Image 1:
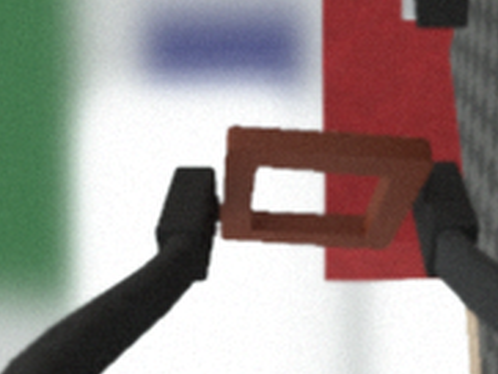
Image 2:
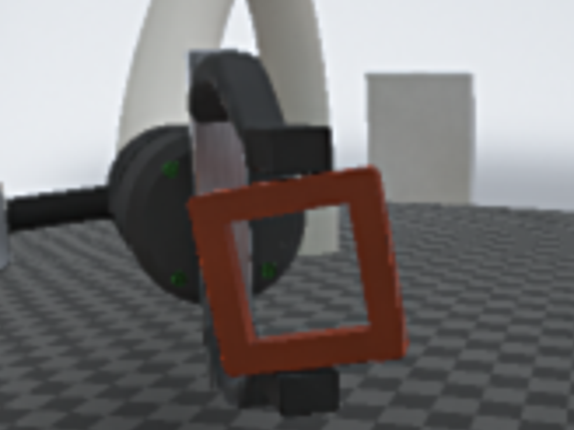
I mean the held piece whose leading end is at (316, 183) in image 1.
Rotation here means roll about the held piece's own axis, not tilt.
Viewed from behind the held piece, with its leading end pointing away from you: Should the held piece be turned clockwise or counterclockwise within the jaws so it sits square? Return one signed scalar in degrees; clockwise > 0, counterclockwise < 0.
-9
